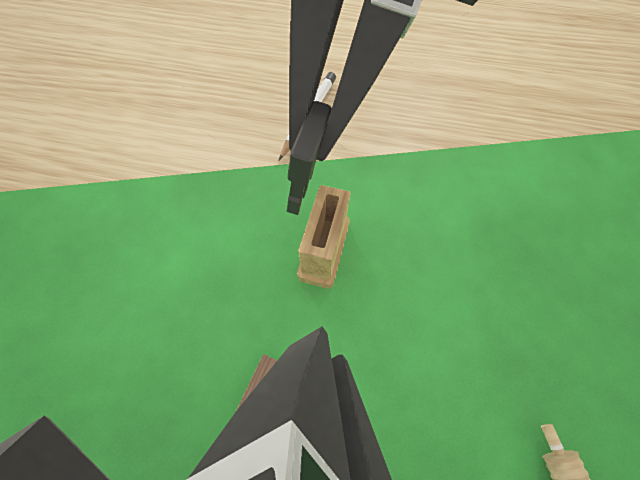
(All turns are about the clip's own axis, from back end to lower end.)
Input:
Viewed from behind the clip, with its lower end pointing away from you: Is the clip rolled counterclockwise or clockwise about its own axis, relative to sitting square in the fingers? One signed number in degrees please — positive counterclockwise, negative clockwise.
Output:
0.0

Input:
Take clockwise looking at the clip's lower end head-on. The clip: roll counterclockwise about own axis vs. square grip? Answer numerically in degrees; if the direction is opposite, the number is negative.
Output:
0.0

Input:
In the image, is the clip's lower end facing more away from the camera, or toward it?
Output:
Away
